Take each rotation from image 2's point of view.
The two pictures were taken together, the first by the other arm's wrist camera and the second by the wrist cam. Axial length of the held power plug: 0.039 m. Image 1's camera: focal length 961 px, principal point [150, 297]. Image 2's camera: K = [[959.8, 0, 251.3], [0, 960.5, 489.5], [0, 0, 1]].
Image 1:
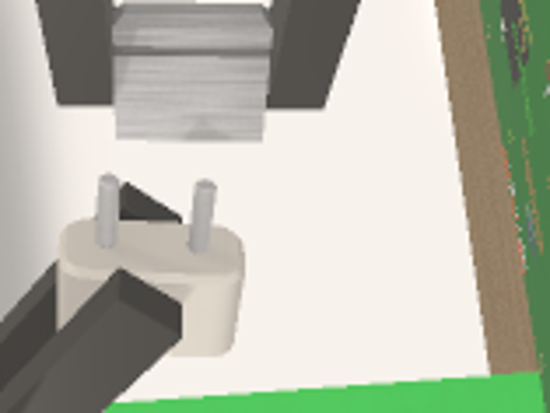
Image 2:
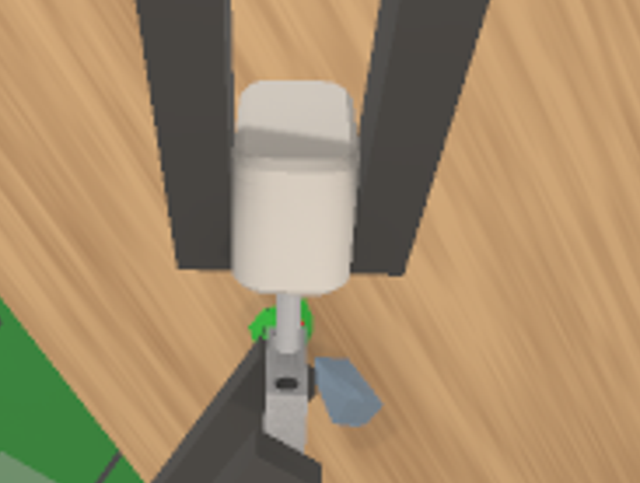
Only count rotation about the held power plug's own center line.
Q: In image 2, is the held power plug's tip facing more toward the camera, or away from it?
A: away
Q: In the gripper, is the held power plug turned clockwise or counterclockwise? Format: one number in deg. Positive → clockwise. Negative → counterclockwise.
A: 1
